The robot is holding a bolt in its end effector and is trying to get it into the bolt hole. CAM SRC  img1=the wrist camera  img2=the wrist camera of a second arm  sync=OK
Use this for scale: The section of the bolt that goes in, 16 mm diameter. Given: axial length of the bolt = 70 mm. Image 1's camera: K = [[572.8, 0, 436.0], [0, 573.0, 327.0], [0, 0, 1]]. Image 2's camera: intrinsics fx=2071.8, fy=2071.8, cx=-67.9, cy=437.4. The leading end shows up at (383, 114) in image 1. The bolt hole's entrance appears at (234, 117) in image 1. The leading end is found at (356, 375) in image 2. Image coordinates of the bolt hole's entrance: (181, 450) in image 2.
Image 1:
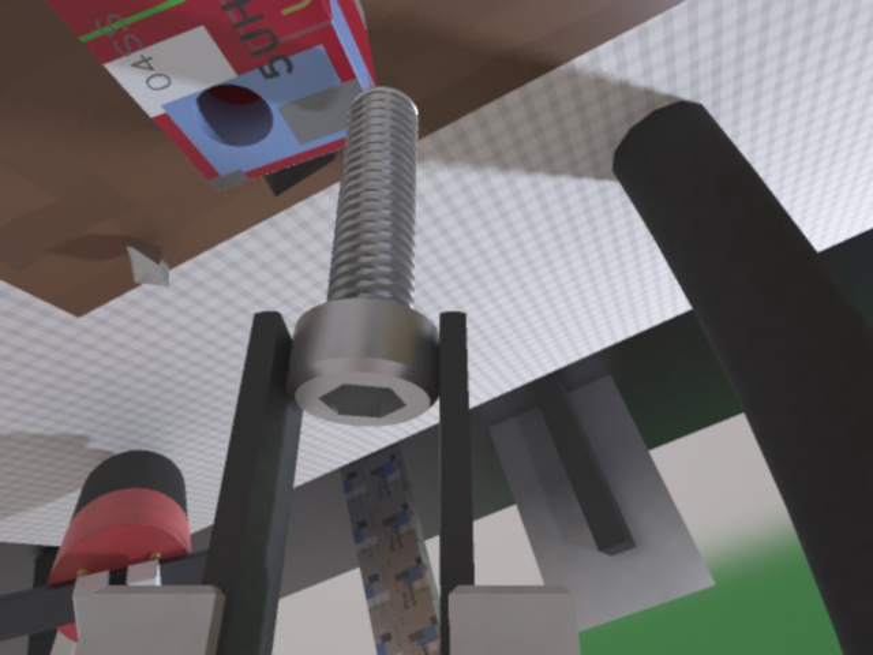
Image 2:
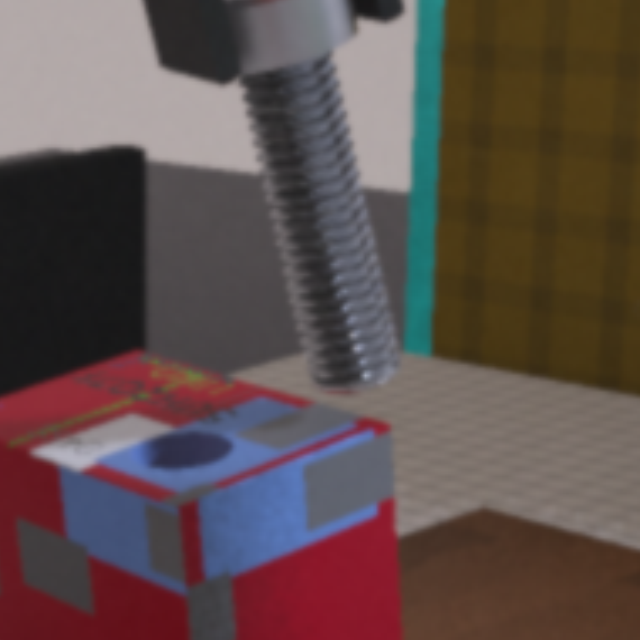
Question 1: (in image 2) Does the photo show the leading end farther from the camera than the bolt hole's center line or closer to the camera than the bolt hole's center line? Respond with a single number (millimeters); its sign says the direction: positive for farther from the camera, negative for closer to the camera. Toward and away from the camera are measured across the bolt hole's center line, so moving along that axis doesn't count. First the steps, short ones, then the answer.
Image 2: leading end at (356, 375), bolt hole at (181, 450)
Image 1: leading end at (383, 114), bolt hole at (234, 117)
Let g be the gap along the axis, d the offset away from image 2's camera, and s the offset to the right in image 2
s ≈ 29.7 mm
In image 2 it looks 10.0 mm out along the axis: 0.93 g + 0.36 d - 0.02 s = 10.0
In image 1 it looks -4.6 mm out along the axis: 0.63 g - 0.77 d + 0.11 s = -4.6
Solving: g = 5.6 mm, d = 14.8 mm
Answer: +14.8

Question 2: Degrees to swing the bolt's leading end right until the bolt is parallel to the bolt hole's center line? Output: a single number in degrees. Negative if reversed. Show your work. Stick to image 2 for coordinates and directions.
Leading end at (356, 375)
50 mm back along its center line: (291, 94)
If it were straight, that would be at (339, 81)
The difference has a component of 49.3 px left
At about 6.35 px/mm, that's 49.3 / 6.35 = 7.8 mm
Its rear end leans asin(7.8 / 50) = 9° that way, so its leading end points right
Answer: -9

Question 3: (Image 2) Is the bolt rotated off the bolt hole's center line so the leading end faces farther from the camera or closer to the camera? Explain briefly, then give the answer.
If it were straight, the bolt would be seen about 71° from end-on
It's seen about 67° from end-on
Its rear end leans 71 - 67 = 4° closer to the camera, so its leading end points farther from the camera
Answer: Farther
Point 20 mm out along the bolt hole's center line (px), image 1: (233, 181)
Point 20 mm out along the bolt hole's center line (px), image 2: (171, 335)
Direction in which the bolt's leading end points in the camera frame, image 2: [0.28, 0.89, 0.37]
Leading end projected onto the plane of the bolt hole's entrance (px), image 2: (358, 405)
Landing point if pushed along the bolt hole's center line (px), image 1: (380, 98)
